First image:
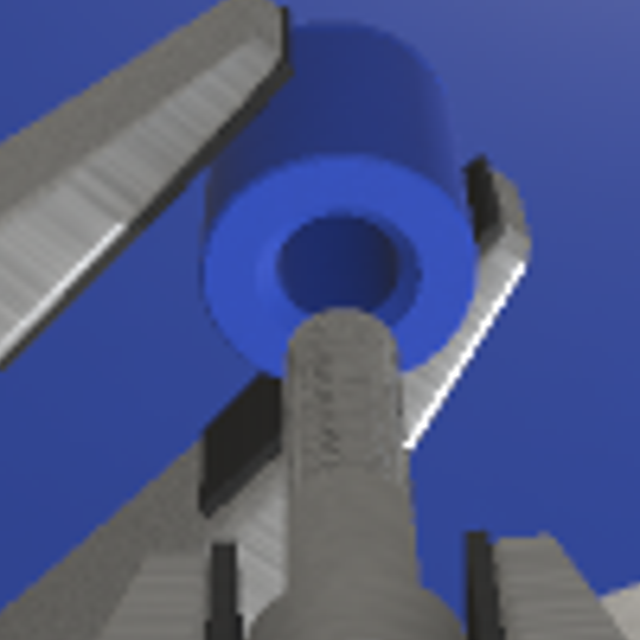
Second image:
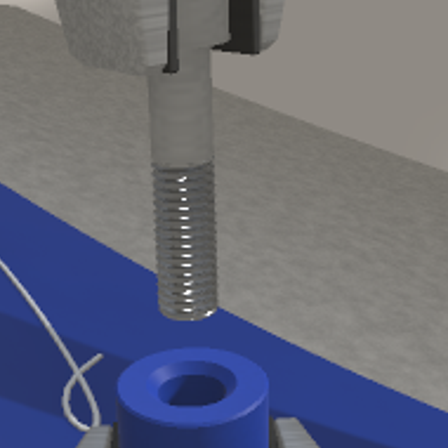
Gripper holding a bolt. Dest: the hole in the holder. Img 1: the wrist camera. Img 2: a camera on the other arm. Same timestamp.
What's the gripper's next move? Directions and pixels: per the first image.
It's lined up and straight, so slide it straight in.
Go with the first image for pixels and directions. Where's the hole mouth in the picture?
[338, 276]
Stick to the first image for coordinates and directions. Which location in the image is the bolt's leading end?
[342, 353]
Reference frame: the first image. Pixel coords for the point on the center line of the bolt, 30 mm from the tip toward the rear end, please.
[353, 597]
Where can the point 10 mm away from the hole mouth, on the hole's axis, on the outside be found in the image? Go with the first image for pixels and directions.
[341, 340]
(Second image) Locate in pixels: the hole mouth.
[191, 382]
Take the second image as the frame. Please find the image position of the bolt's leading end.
[188, 308]
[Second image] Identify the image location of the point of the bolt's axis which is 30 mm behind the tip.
[180, 89]
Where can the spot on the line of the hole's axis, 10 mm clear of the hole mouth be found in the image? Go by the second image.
[189, 321]
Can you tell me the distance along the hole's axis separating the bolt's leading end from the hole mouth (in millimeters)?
12 mm
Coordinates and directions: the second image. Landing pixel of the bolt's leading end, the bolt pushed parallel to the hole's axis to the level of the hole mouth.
[191, 382]
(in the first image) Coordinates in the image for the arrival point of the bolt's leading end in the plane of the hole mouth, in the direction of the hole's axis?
[338, 276]
